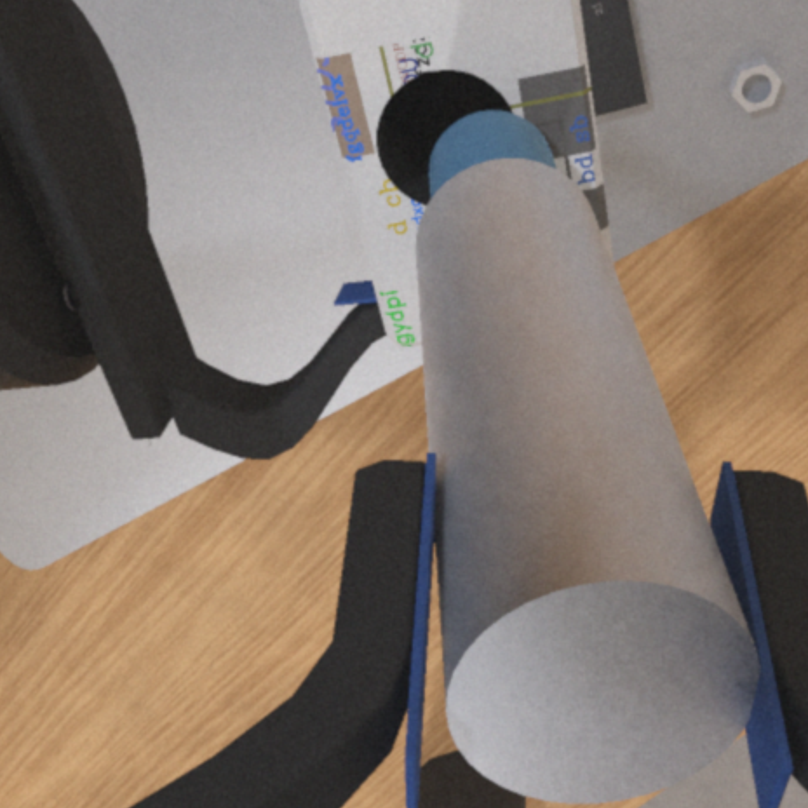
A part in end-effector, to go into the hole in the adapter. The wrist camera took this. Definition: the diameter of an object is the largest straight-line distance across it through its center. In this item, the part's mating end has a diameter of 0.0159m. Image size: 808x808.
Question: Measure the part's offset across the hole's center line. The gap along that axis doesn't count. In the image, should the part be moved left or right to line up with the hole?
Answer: Left
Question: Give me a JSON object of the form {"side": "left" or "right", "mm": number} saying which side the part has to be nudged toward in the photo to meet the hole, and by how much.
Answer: {"side": "left", "mm": 5}
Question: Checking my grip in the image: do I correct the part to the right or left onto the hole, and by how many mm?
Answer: Left, 5 mm
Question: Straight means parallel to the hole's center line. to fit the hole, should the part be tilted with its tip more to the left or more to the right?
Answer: right
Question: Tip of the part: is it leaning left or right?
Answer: Left.
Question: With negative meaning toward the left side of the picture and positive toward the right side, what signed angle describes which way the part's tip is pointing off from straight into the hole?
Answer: -2.8°
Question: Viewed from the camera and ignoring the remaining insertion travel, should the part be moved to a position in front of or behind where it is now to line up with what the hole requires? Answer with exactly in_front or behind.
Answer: in_front
